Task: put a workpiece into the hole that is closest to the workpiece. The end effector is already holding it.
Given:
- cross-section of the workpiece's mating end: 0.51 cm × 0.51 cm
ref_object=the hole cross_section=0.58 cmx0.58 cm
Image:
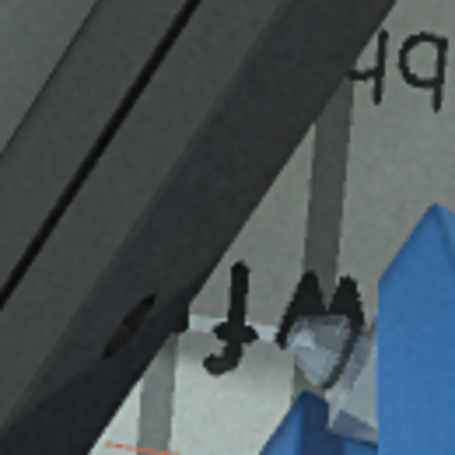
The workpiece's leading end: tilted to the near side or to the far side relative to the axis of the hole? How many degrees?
Near side, 15.3°
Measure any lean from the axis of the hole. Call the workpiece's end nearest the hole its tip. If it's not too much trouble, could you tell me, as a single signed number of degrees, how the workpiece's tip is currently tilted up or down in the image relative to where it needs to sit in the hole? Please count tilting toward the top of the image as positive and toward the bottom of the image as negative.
-12.7°
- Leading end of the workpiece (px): x=291, y=332
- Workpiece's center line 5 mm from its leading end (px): x=353, y=361
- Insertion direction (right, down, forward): [-0.80, -0.60, 0.01]
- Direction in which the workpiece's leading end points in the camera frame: [-0.88, -0.41, -0.26]
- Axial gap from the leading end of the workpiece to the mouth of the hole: 9.5 mm
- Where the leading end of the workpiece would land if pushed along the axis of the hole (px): x=187, y=254
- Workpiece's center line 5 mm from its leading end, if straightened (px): x=346, y=374
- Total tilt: 19.8°
